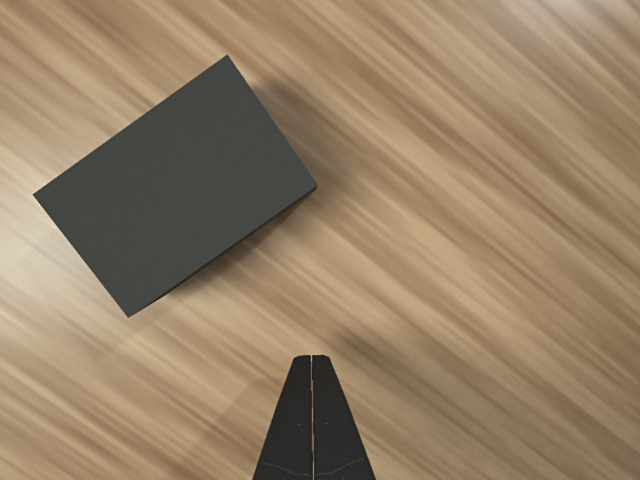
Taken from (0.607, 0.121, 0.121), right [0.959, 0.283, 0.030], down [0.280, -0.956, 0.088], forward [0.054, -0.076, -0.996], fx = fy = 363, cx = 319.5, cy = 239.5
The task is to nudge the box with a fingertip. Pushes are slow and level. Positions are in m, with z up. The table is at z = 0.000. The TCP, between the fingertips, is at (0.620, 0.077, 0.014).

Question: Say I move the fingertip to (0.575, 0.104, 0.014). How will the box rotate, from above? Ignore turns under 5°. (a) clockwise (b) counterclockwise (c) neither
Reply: a

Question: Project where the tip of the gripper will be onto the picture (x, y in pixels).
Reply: (188, 234)
